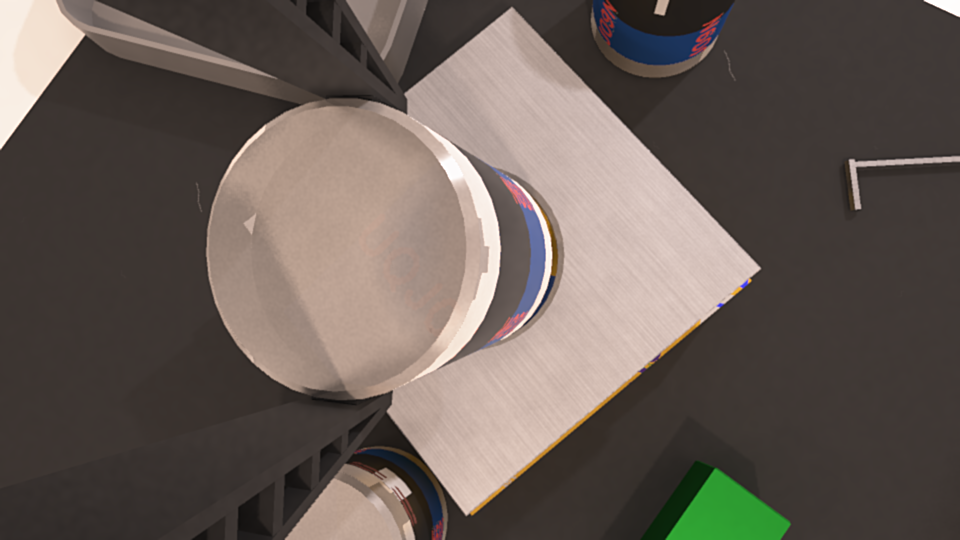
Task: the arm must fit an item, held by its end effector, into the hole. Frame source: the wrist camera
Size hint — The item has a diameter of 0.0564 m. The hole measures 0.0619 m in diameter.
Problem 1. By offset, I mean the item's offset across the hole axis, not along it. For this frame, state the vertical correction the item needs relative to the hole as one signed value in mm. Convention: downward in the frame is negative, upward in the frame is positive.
+6 mm
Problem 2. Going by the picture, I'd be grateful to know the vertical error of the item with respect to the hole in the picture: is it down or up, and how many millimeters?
Down, 6 mm
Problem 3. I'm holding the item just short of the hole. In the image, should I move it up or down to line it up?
up
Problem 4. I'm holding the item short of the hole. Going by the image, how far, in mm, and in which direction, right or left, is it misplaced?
1 mm, right
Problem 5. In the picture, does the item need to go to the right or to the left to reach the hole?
It needs to go to the left.
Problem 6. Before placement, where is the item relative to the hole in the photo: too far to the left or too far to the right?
It's too far to the right.
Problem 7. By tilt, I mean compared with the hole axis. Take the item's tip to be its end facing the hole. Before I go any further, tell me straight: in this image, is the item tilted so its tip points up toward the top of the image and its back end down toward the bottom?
Yes
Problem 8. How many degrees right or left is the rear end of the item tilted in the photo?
10° left.
